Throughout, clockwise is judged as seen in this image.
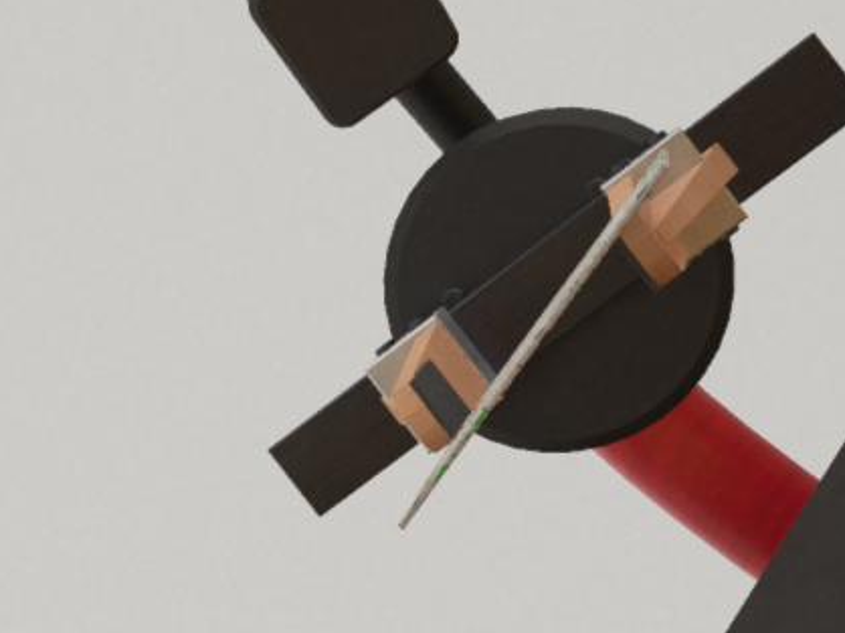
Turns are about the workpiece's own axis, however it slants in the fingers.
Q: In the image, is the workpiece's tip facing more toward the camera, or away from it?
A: toward
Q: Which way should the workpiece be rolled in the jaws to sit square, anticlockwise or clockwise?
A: clockwise
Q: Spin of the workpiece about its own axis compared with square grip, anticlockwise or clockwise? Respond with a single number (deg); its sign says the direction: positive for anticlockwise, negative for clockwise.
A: 17.3
